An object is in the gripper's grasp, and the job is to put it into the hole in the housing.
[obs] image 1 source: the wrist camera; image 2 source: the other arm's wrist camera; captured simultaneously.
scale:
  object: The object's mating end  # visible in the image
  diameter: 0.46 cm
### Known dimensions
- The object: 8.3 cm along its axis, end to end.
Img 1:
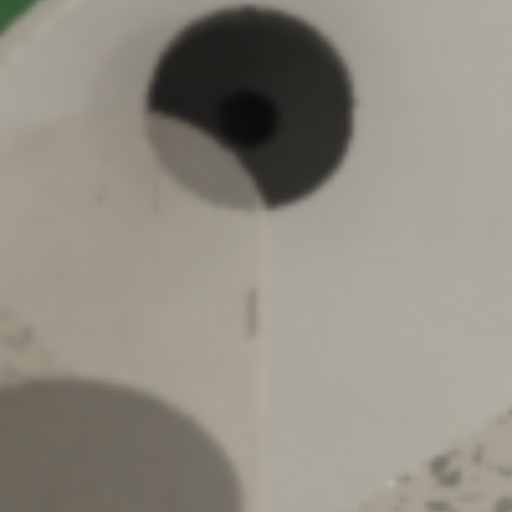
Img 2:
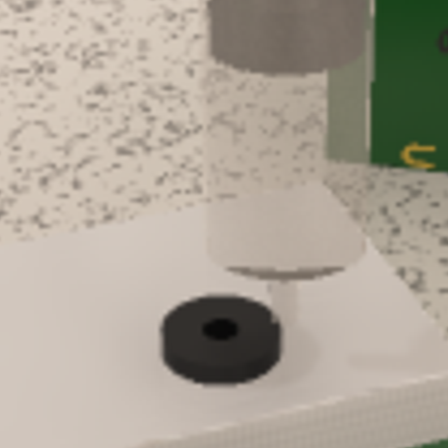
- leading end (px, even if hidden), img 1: (135, 150)
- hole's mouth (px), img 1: (248, 119)
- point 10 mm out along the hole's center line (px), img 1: (238, 174)
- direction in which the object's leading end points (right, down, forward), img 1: [0.08, -0.51, 0.85]
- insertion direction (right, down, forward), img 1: [0.13, -0.41, 0.90]
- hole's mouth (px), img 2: (221, 329)
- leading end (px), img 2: (285, 318)
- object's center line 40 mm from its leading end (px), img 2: (286, 41)
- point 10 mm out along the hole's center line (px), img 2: (220, 270)
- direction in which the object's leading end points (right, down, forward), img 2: [0.02, 0.85, 0.52]
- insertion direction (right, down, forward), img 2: [0.02, 0.78, 0.62]
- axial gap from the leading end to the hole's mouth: 3 mm
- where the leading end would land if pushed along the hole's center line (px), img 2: (284, 336)
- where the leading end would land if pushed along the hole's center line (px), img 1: (140, 133)
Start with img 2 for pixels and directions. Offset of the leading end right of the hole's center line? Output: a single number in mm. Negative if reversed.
9
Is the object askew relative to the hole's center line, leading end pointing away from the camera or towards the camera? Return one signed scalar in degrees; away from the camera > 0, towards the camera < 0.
-7
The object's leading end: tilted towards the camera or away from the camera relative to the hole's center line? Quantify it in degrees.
towards, 7°
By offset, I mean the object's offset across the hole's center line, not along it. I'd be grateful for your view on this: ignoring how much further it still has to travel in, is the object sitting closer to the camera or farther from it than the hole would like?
closer
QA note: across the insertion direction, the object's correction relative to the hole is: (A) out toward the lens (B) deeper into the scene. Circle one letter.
B
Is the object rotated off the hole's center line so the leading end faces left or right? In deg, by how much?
0°
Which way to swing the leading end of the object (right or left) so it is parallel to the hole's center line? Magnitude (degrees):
0°
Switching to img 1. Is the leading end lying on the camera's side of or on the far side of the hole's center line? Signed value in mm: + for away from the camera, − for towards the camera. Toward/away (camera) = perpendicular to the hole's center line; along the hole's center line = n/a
4
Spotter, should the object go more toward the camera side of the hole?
Yes
